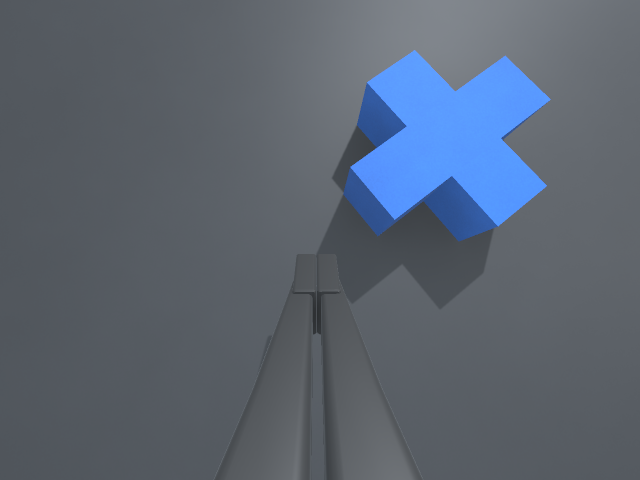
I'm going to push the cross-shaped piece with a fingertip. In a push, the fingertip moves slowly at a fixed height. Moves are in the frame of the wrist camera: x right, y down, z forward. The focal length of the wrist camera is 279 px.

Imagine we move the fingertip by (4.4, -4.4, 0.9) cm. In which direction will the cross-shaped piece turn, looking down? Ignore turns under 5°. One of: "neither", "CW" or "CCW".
neither
